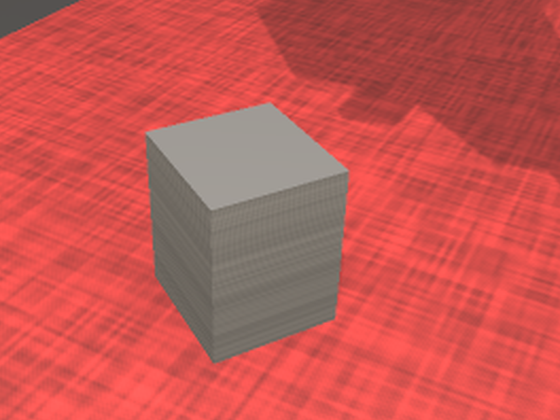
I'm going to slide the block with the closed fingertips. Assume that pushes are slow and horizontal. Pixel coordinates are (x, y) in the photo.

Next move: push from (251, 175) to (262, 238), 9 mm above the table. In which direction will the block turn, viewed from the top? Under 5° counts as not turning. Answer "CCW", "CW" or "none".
CW
